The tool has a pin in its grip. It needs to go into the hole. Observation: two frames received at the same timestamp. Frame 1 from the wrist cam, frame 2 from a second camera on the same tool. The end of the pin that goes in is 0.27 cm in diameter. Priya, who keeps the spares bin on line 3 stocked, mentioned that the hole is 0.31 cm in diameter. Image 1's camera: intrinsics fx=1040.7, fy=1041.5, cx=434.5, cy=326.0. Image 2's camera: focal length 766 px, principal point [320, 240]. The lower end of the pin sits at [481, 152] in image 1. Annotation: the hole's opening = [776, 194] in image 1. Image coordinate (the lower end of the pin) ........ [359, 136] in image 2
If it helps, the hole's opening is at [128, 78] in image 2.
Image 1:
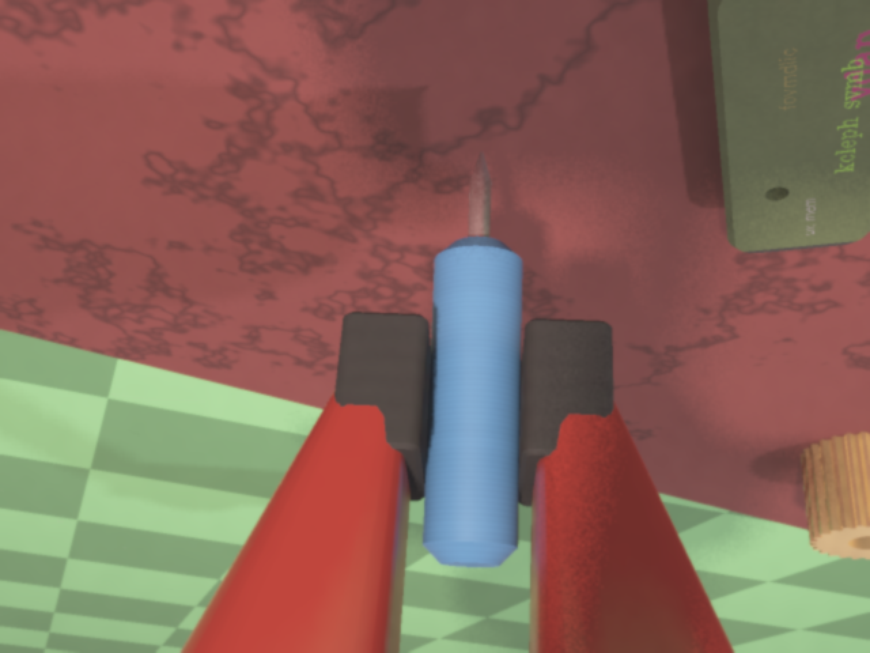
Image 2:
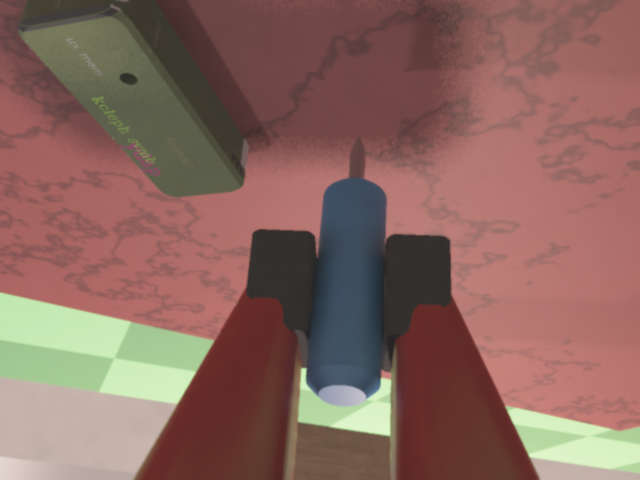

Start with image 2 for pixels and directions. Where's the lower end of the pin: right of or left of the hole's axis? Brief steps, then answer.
Leading end at [359, 136], hole at [128, 78]
Gap along the axis ≈ 2.7 mm
Pushed straight in, it lands at [359, 124]
Its miss has a component of 234.6 px right
Scale that way ≈ 5.78 px/mm
Offset = 234.6 / 5.78 = 40.6 mm
So: right
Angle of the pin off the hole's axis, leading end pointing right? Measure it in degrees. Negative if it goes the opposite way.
3
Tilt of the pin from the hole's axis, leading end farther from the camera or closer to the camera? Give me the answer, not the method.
farther
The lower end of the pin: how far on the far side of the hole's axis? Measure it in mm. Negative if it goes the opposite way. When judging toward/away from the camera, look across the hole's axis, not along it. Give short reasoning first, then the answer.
Image 2: leading end at [359, 136], hole at [128, 78]
Image 1: leading end at [481, 152], hole at [776, 194]
Let g be the gap along the axis, d the offset away from image 2's camera, and s the offset to the right in image 2
s ≈ 40.6 mm
In image 2 it looks -0.4 mm out along the axis: 0.8 g + 0.59 d - 0.11 s = -0.4
In image 1 it looks -10.1 mm out along the axis: 0.83 g - 0.49 d - 0.27 s = -10.1
Solving: g = 2.8 mm, d = 3.0 mm
So: 3.0
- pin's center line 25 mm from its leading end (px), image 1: [476, 345]
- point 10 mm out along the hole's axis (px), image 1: [783, 258]
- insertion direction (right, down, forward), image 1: [0.06, -0.89, 0.46]
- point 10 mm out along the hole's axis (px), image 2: [118, 127]
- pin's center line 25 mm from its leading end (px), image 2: [351, 249]
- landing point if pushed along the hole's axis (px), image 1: [482, 134]
